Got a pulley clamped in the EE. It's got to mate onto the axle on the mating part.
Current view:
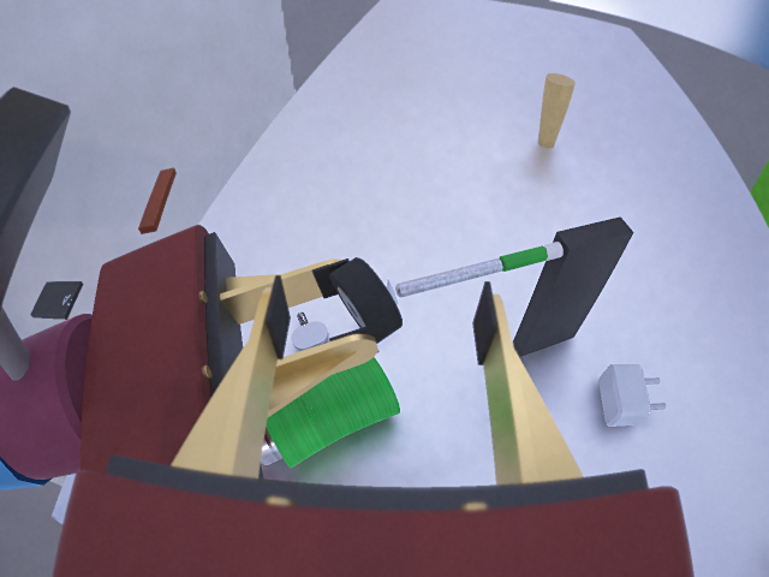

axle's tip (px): (396, 291)
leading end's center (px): (379, 291)
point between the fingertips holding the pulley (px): (363, 304)
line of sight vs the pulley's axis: 79.4 degrees
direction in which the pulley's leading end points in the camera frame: [0.82, -0.54, 0.20]
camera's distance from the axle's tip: 18.7 cm
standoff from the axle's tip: 10.9 mm
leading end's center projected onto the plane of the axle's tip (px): (406, 284)
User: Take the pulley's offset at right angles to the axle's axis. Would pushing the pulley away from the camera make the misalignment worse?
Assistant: No
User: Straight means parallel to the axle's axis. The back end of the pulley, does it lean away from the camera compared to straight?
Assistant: No
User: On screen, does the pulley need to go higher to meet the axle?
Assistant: No
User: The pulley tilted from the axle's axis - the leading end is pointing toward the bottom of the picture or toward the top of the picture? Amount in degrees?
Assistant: up, 18.9 degrees
